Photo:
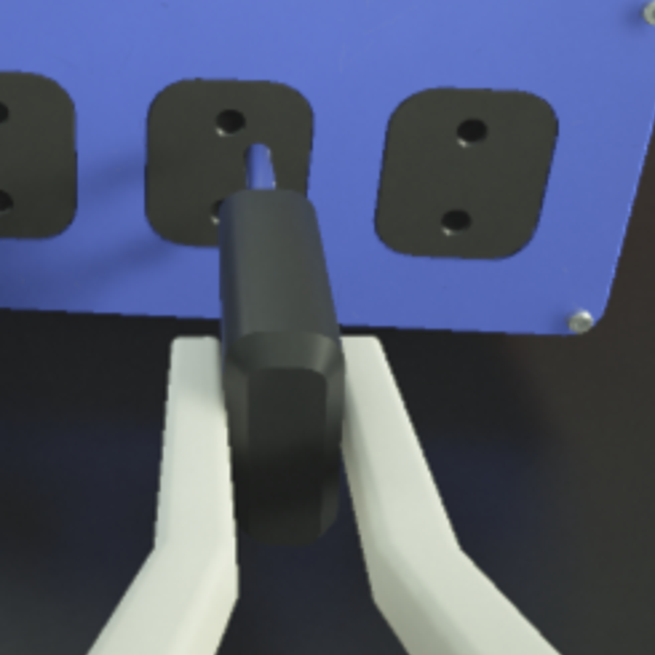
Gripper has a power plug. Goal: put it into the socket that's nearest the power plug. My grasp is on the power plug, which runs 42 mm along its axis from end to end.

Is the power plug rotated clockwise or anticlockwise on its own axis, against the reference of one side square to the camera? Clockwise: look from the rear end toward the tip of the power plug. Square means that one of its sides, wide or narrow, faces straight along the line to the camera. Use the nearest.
clockwise

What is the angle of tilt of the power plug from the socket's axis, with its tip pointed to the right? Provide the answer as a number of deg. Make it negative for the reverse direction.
2

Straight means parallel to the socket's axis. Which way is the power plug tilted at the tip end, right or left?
Right

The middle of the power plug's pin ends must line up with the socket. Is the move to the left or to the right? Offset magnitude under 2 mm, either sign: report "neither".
left

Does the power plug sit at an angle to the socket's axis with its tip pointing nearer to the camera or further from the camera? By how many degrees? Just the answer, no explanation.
3° nearer

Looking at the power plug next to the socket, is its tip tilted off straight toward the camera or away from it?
Its tip is tilted off toward the camera.

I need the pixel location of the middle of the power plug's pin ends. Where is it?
(257, 197)

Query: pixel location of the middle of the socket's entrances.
(227, 168)

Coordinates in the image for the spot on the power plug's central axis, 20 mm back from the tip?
(268, 299)

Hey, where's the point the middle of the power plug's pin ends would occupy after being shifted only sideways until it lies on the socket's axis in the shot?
(230, 198)

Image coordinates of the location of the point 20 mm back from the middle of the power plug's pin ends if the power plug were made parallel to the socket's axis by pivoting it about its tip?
(272, 293)

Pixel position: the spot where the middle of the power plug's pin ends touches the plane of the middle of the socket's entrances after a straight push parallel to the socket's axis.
(252, 167)
